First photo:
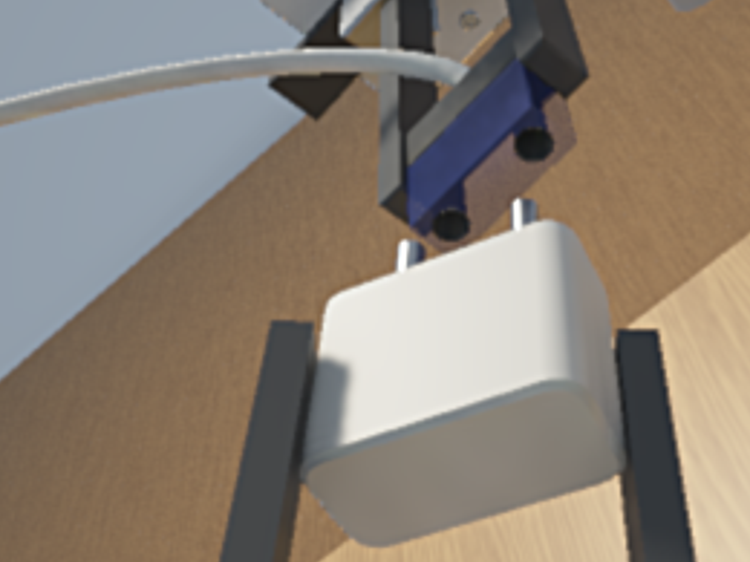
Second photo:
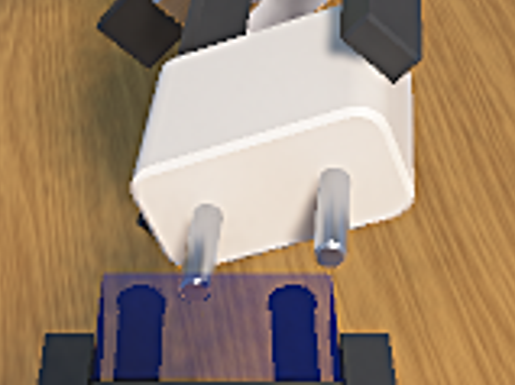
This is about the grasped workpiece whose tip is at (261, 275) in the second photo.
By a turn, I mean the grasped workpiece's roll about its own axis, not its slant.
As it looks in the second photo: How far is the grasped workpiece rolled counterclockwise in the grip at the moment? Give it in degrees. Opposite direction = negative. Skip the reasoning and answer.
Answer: -26
